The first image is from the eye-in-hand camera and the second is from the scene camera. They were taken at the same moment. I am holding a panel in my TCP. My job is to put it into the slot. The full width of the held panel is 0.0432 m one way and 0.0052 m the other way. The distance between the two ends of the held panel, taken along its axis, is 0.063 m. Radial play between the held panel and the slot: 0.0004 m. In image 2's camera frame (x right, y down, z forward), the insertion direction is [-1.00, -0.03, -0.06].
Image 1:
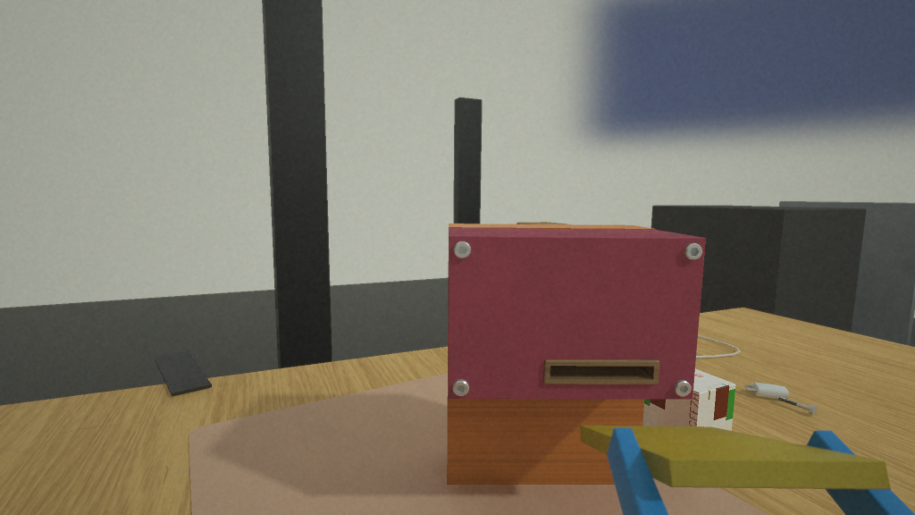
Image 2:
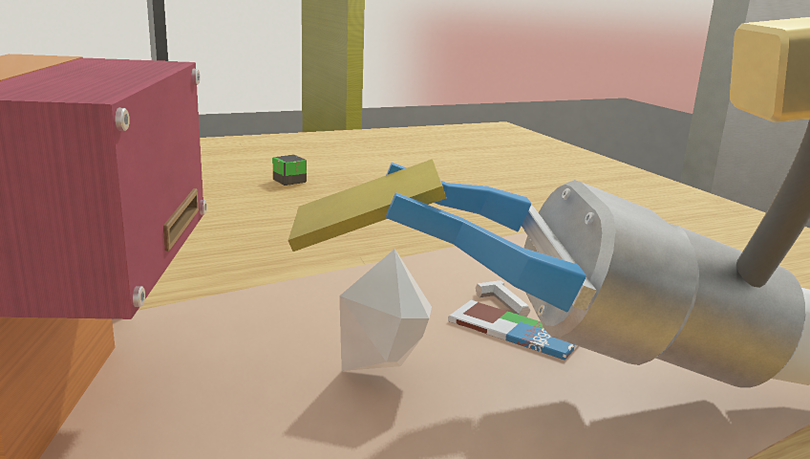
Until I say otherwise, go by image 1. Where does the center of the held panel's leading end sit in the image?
(646, 434)
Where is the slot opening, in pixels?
(602, 372)
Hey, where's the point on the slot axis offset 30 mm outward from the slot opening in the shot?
(629, 404)
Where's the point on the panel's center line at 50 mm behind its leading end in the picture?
(740, 462)
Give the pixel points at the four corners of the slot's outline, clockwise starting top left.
(550, 365), (654, 366), (653, 379), (549, 379)
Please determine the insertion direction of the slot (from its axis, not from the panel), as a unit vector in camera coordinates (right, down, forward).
[-0.02, -0.13, 0.99]
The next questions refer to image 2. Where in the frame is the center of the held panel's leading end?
(295, 227)
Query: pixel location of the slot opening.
(184, 217)
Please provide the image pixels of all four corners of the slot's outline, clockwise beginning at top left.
(196, 194), (197, 207), (170, 244), (169, 229)
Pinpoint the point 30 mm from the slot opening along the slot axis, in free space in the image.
(258, 219)
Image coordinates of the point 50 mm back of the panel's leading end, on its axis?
(410, 187)
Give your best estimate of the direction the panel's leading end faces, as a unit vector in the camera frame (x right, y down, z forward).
[-0.94, 0.33, 0.07]
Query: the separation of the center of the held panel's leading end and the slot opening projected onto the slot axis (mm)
45.0 mm
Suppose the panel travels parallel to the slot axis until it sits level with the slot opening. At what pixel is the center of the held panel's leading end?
(184, 224)
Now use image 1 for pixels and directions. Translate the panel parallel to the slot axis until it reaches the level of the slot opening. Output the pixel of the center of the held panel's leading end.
(601, 379)
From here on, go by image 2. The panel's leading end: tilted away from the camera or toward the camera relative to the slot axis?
Away
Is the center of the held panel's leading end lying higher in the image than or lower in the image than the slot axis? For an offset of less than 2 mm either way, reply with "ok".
Lower
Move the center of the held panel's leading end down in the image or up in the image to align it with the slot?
Up
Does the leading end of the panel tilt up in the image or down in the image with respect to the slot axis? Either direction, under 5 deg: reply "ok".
Down
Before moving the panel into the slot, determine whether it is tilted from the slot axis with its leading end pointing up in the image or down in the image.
Down
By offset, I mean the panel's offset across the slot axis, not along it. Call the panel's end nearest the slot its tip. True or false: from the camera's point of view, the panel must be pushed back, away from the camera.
False
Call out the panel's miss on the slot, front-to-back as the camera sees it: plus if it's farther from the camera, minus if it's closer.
+0.8 mm
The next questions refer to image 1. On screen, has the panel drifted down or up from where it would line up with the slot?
Down
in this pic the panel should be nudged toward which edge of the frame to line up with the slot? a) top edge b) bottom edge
a
